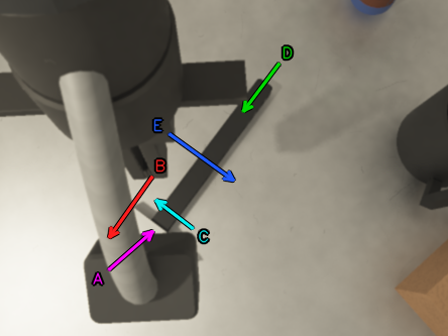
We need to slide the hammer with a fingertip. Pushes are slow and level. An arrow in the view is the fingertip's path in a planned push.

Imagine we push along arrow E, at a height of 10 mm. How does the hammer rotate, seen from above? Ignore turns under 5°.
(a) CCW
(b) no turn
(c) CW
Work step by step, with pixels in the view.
The push goes from (169, 134) to (233, 180).
In the view, it goes mostly right.
The center of mass is at (158, 222).
The push's line passes above the center of mass.
Pushing right, above the center of mass, turns it clockwise.
Answer: c
